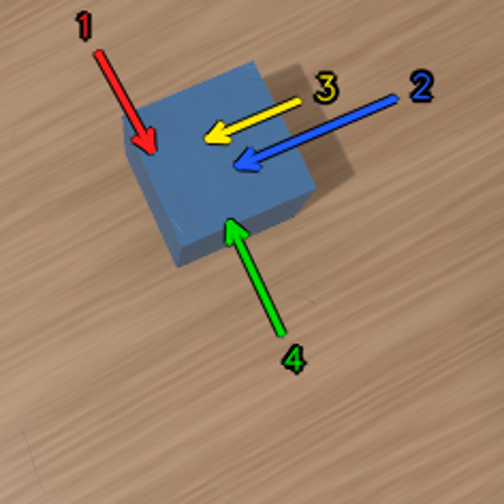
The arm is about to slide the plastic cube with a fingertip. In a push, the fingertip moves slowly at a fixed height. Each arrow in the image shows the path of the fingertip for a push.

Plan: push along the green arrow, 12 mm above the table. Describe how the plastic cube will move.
It slides along with almost no turn.
